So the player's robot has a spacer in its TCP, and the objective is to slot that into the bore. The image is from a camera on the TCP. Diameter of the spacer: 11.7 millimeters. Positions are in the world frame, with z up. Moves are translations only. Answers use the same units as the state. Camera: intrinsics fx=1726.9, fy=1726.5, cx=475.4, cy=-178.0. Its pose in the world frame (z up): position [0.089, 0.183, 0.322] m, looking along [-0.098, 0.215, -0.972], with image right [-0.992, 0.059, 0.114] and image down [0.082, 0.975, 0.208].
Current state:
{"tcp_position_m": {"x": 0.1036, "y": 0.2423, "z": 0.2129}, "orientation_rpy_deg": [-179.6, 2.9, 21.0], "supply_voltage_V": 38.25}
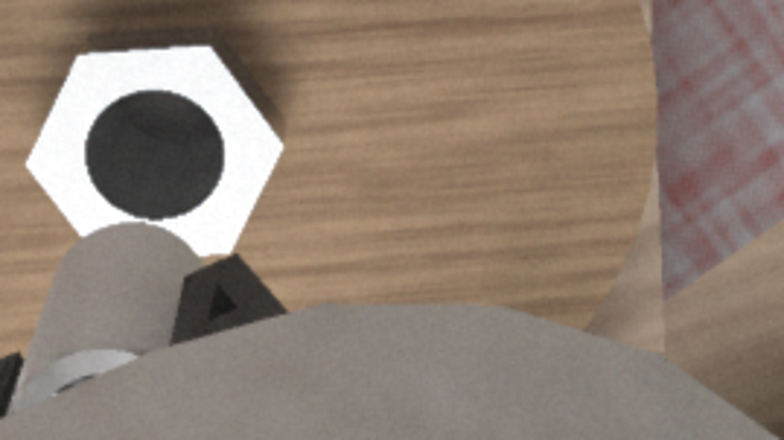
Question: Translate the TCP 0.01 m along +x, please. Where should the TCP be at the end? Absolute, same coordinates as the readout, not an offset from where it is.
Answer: {"x": 0.1136, "y": 0.2423, "z": 0.2129}

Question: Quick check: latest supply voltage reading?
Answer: 38.25 V
